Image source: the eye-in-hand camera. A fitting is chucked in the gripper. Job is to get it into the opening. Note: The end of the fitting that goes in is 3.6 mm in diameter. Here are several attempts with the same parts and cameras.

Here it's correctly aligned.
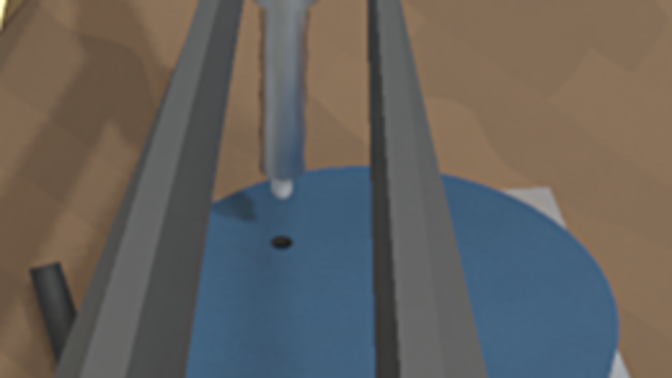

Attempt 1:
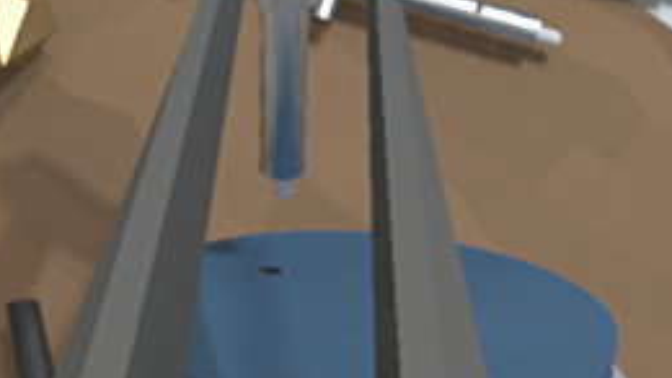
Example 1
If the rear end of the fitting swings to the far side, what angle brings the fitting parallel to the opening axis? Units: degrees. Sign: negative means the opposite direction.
20
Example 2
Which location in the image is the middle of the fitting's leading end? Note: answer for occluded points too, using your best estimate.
[282, 194]
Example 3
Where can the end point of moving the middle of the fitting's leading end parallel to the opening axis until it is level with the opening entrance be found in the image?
[277, 270]

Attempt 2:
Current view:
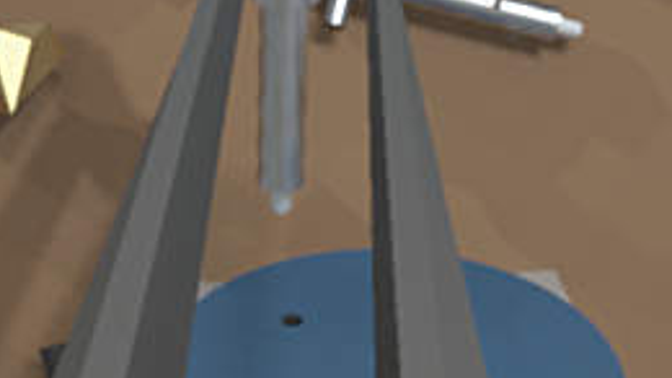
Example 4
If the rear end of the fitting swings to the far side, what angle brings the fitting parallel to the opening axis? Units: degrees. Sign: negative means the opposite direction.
0
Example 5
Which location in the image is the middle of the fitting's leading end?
[280, 210]
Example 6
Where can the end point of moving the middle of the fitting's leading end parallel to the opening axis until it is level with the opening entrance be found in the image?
[279, 327]

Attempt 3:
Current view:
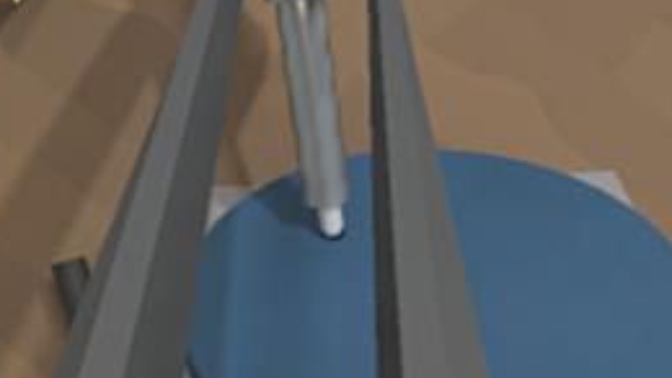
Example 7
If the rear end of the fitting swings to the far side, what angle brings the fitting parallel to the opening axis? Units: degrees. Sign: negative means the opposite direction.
-18
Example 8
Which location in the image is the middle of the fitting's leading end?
[332, 232]
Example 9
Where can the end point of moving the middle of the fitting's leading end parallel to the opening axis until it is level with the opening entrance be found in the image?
[332, 239]

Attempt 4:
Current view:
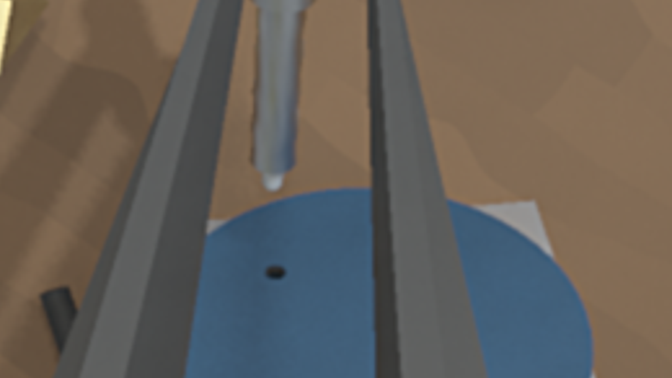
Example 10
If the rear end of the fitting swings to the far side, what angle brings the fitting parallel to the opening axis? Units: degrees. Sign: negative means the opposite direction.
-2
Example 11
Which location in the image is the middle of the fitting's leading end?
[271, 186]
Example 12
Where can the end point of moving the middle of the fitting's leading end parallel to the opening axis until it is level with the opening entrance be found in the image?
[275, 277]

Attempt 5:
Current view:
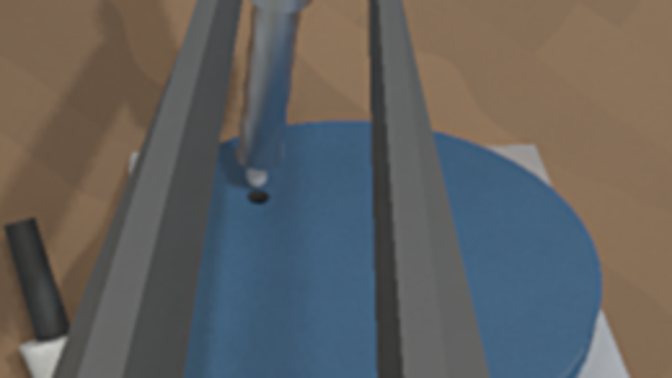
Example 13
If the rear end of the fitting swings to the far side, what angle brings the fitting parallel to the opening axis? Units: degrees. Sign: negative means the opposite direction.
3
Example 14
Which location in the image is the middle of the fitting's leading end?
[256, 181]
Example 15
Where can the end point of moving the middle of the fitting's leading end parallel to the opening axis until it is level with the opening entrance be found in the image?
[256, 188]

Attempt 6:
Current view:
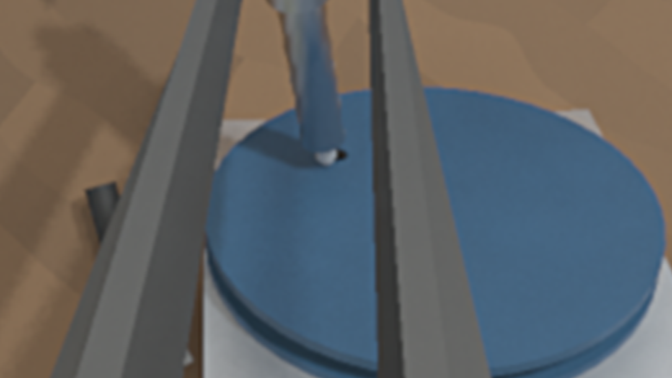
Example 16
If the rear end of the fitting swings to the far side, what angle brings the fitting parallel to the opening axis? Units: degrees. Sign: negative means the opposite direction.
11
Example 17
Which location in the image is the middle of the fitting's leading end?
[327, 159]
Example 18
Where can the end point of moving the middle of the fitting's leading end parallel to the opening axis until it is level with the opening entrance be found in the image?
[326, 165]

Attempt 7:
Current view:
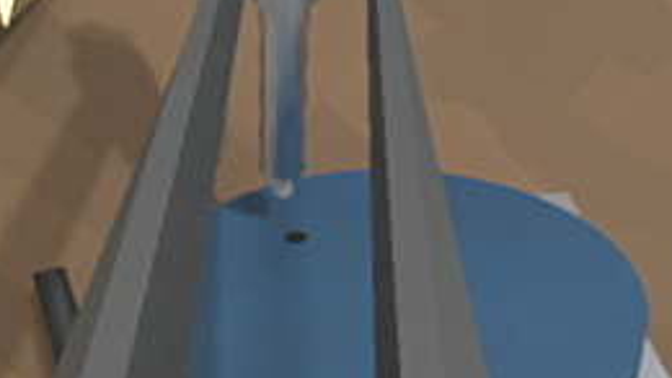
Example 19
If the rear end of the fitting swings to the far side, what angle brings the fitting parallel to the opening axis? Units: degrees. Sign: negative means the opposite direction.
6
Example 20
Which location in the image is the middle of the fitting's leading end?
[282, 194]
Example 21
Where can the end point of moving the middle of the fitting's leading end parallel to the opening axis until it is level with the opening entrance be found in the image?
[281, 224]
